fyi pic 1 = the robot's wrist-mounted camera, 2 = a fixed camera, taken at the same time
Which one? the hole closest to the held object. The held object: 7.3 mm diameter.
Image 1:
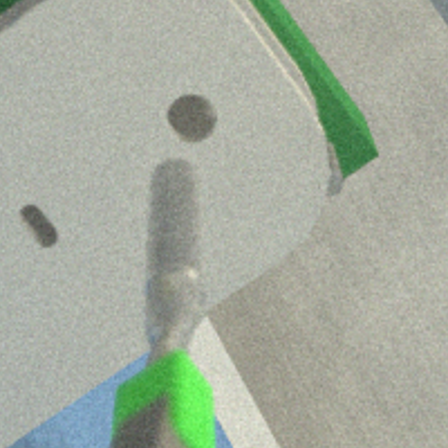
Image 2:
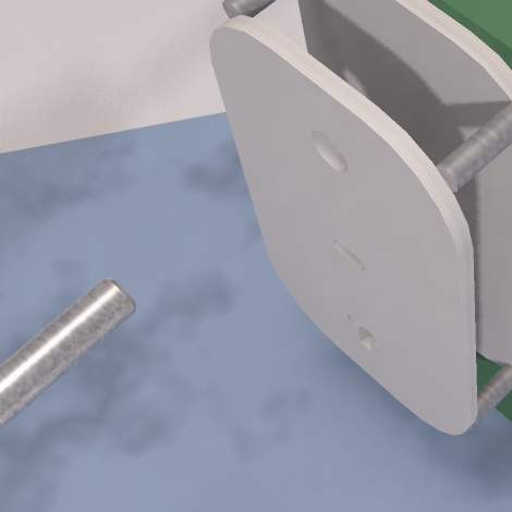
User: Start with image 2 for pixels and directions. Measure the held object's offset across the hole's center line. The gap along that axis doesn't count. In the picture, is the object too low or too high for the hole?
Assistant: It's too high in the picture.

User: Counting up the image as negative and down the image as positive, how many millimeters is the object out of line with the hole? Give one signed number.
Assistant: -3.3 mm

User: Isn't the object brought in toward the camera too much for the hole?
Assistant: No

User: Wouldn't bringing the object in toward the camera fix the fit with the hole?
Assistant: Yes

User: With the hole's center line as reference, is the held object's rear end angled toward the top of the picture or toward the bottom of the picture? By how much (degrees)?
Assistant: Down, 2 degrees

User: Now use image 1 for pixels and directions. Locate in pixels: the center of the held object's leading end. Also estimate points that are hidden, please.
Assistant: (175, 180)

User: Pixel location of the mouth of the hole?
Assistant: (191, 118)

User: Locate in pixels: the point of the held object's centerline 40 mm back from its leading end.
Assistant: (175, 305)

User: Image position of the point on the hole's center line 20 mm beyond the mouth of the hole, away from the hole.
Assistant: (191, 155)

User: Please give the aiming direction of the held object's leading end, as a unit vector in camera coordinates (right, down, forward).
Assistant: [0.00, -0.23, 0.97]

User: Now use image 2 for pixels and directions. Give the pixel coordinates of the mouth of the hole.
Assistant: (329, 151)

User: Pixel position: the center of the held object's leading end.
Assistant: (123, 292)

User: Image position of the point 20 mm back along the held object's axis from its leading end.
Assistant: (21, 379)

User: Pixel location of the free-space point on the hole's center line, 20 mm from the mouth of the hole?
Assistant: (238, 225)

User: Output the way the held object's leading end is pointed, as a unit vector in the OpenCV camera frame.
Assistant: [0.67, -0.65, 0.37]

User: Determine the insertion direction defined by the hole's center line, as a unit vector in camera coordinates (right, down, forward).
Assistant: [0.69, -0.62, 0.37]

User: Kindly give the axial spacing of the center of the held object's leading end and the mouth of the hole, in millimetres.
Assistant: 40.6 mm

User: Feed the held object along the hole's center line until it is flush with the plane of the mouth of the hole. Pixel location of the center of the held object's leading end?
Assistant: (313, 139)

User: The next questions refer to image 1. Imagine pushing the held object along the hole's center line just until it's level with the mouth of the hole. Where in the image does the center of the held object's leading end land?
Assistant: (178, 101)

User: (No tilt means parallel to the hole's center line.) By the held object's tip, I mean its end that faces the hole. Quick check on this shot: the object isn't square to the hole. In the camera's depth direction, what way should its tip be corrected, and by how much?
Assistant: Away from the camera, 2°

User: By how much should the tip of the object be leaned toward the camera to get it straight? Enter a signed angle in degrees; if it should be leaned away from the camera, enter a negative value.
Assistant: -2°

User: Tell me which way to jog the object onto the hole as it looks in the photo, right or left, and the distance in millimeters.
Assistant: Right, 2.3 millimeters

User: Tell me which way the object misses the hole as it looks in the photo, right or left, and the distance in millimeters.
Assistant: Left, 2.3 millimeters
